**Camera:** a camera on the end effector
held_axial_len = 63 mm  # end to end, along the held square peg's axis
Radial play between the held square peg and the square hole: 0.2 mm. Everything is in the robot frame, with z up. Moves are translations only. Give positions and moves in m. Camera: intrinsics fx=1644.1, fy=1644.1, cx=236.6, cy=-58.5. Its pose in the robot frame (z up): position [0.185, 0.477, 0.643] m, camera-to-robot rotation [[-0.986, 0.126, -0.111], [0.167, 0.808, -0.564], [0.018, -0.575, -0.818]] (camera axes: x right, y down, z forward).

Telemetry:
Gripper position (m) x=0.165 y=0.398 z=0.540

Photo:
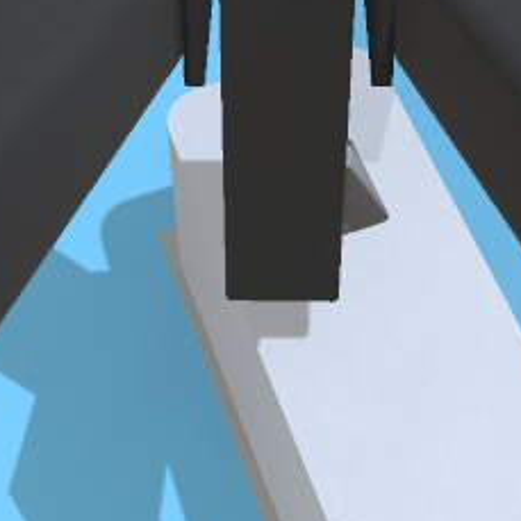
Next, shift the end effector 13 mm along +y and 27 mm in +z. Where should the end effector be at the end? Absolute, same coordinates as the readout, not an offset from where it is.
x=0.165 y=0.411 z=0.567
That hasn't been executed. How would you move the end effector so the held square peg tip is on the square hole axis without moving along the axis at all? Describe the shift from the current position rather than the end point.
x=-0.006 y=-0.011 z=-0.001
